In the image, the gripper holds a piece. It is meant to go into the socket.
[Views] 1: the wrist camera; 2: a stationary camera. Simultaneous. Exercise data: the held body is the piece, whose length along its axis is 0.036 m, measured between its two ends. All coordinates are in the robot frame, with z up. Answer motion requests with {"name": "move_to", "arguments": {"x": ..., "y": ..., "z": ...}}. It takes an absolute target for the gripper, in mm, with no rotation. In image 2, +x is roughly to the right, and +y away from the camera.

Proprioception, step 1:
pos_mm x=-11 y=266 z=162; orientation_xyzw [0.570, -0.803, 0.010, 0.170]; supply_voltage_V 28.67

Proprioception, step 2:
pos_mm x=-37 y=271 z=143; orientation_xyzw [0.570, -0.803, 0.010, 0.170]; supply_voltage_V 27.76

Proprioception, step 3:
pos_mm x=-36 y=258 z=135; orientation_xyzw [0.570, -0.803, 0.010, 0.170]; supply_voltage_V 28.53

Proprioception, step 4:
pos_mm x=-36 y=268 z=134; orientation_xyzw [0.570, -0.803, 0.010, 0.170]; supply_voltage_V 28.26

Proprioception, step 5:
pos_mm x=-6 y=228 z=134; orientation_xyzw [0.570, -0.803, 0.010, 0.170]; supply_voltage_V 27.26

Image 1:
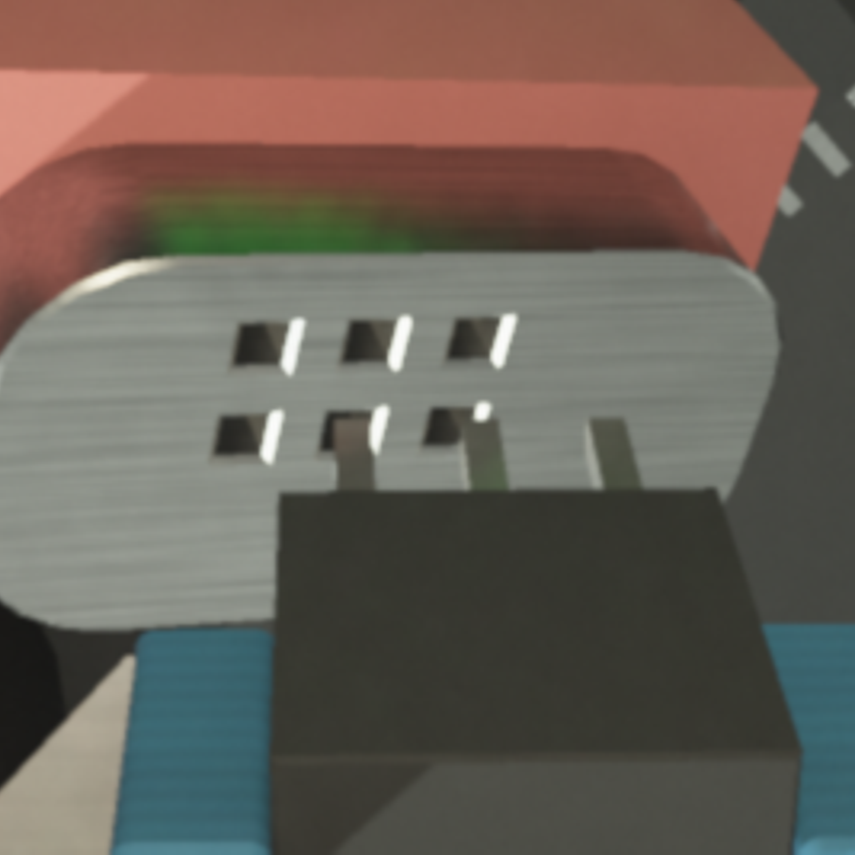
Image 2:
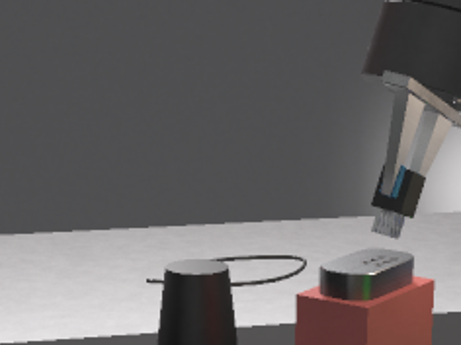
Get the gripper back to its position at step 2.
{"name": "move_to", "arguments": {"x": -37, "y": 271, "z": 143}}
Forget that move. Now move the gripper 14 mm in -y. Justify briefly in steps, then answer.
Now at x=-6 y=228 z=134
Move by x=0 y=-14 z=0
x: -6 + 0 = -6
y: 228 - 14 = 214
z: 134 + 0 = 134
=> {"name": "move_to", "arguments": {"x": -6, "y": 214, "z": 134}}
